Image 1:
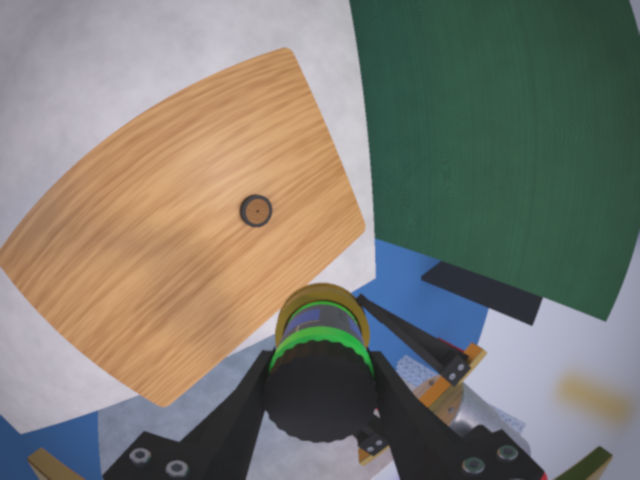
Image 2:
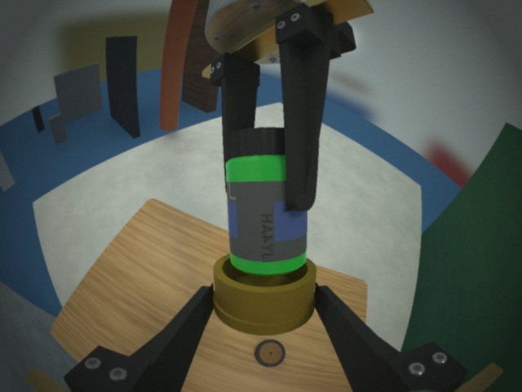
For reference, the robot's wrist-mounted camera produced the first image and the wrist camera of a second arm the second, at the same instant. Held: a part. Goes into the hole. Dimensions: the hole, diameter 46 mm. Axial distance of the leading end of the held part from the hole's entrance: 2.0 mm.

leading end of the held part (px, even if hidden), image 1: (322, 335)
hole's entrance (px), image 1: (322, 337)
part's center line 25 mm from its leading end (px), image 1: (321, 353)
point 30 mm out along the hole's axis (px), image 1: (323, 360)
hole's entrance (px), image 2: (264, 265)
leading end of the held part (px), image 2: (268, 261)
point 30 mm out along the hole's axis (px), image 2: (265, 210)
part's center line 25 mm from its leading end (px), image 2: (267, 215)
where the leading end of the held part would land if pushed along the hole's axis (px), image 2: (268, 264)
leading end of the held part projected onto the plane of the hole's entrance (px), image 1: (322, 333)
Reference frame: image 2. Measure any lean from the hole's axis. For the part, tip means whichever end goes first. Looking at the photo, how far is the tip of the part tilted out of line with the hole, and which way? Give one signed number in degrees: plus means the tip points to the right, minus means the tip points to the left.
2°
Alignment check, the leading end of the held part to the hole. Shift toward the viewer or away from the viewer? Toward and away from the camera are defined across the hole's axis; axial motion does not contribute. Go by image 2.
toward
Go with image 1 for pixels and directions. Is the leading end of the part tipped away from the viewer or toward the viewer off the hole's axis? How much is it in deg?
1° toward
